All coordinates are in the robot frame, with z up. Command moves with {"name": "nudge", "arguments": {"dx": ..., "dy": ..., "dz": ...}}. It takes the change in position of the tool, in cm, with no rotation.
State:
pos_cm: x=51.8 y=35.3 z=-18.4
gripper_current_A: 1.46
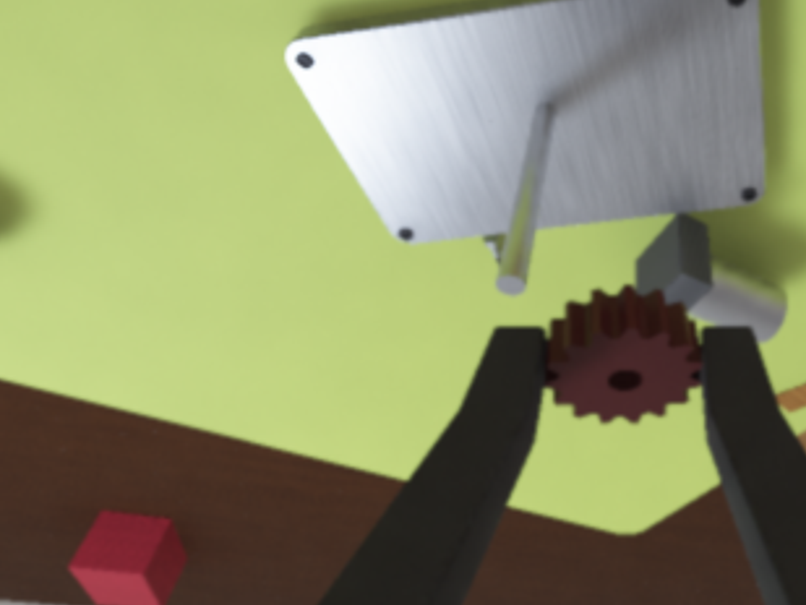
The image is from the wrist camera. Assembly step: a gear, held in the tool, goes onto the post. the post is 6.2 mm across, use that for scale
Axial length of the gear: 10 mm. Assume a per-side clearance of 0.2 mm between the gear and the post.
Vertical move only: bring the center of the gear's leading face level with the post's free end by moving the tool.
{"name": "nudge", "arguments": {"dx": 0.0, "dy": 0.0, "dz": -1.2}}
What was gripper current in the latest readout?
1.46 A
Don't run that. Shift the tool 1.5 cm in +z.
{"name": "nudge", "arguments": {"dx": 0.0, "dy": 0.0, "dz": 1.5}}
